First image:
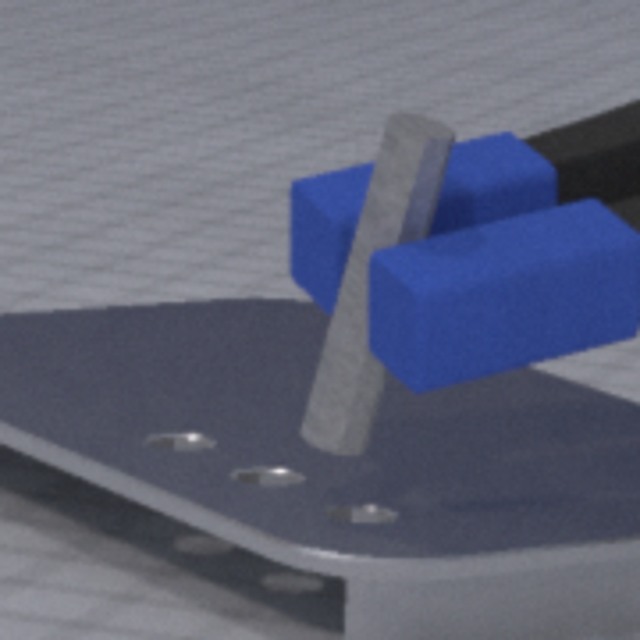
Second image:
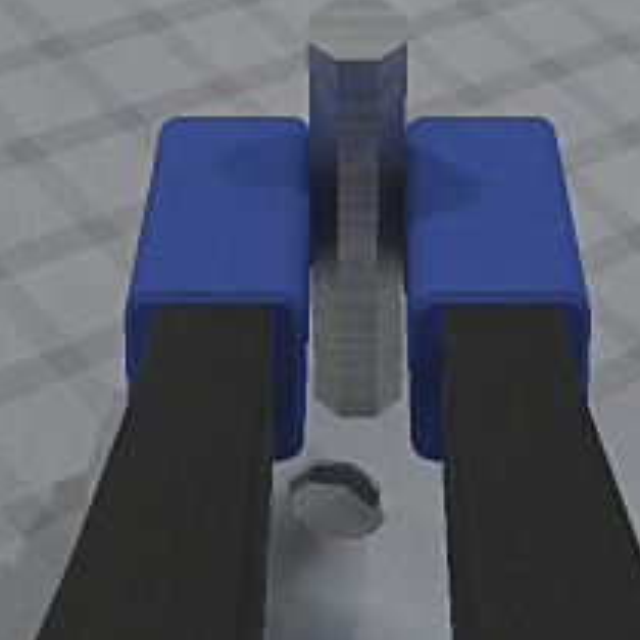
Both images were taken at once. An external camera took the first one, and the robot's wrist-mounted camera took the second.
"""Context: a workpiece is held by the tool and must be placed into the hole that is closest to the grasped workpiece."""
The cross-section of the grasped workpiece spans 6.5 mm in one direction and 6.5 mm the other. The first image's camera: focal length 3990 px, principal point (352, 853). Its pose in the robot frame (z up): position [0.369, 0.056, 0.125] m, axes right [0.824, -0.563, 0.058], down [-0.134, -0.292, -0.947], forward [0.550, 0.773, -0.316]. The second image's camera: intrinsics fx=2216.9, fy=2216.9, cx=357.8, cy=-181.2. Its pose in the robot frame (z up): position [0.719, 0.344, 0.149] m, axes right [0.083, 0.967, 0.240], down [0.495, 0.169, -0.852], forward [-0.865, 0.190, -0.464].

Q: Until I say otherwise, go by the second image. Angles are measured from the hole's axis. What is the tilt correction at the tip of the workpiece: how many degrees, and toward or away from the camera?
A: 9° toward the camera
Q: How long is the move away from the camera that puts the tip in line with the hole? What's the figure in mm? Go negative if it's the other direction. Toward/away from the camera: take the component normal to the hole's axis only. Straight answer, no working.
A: -3.7
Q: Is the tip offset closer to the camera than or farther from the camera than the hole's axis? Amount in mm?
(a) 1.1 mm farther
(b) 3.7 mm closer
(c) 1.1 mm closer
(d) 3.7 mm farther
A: d
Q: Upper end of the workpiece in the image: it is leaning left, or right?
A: left
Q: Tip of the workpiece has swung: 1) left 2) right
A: 2
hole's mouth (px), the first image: (360, 513)
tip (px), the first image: (333, 440)
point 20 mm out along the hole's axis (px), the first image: (371, 321)
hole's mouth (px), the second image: (337, 498)
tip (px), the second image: (357, 383)
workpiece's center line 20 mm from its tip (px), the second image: (357, 186)
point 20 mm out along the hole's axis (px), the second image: (403, 297)
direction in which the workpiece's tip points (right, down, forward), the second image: [0.00, 0.83, 0.56]
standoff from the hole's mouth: 8.0 mm
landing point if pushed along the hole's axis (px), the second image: (332, 459)
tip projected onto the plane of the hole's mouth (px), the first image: (329, 517)
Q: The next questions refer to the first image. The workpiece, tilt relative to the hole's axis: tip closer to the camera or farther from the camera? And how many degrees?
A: 9° farther
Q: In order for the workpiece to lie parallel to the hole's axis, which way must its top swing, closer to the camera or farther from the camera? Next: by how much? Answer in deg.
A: 9° farther
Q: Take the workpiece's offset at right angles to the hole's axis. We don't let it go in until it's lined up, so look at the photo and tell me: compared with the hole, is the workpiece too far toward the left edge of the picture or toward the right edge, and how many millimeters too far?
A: Toward the left edge, 3.2 mm
